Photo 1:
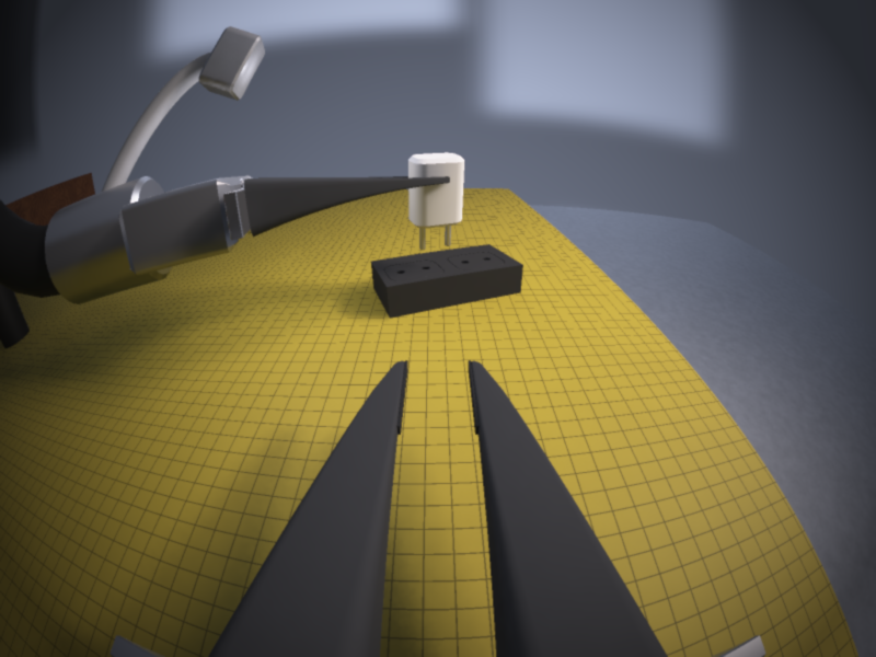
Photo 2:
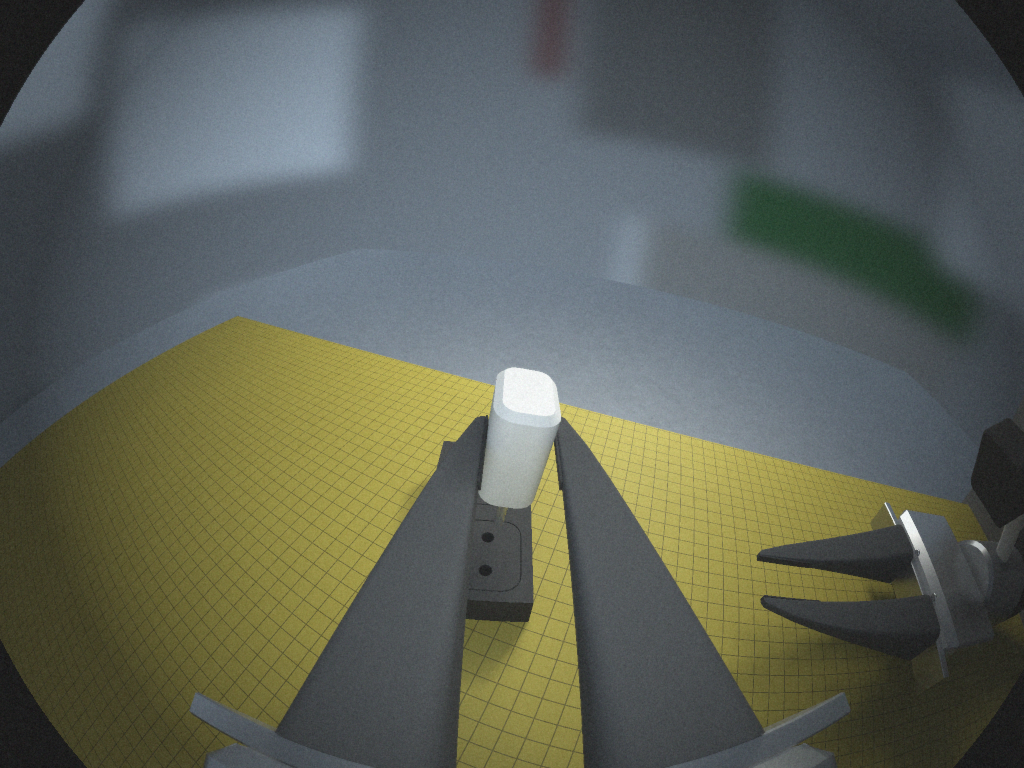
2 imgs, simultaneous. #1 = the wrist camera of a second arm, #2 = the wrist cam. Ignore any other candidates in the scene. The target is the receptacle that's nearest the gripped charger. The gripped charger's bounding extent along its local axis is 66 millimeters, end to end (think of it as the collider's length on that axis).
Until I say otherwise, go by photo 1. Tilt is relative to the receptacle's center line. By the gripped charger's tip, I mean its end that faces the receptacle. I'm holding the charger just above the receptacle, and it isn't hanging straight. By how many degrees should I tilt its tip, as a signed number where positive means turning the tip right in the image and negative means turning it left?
2°
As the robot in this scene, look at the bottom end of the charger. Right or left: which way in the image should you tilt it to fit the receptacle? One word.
right
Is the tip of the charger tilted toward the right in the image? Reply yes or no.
no
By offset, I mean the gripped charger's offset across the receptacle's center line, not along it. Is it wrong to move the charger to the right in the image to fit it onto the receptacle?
Yes
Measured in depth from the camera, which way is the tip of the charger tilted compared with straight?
Away from the camera
